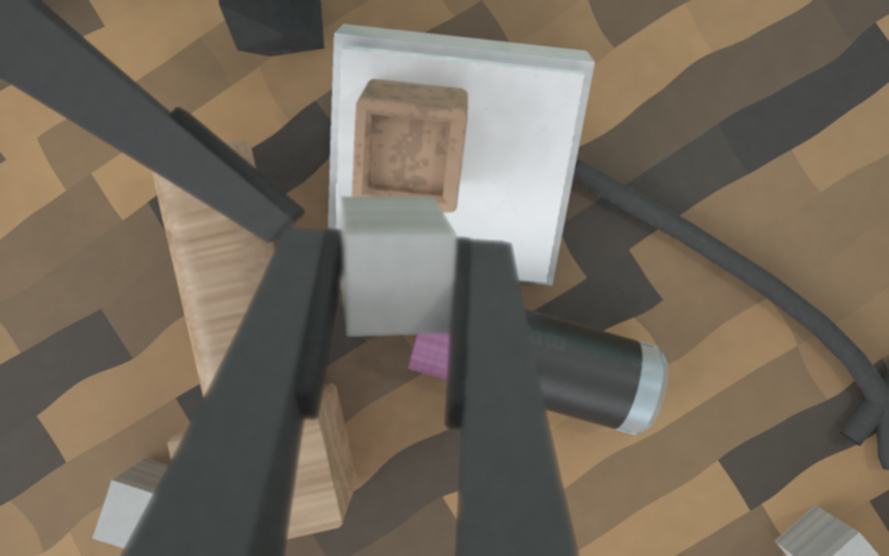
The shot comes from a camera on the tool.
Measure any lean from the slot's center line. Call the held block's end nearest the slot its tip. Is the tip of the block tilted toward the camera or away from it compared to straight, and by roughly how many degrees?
Away from the camera, 9°

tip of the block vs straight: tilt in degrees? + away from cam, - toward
+9°

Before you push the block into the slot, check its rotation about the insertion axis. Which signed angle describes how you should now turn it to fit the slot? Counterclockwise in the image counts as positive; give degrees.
-3°

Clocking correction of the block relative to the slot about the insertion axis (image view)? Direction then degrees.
CW 3 deg

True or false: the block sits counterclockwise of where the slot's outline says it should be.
True.

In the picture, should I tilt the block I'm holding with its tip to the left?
No
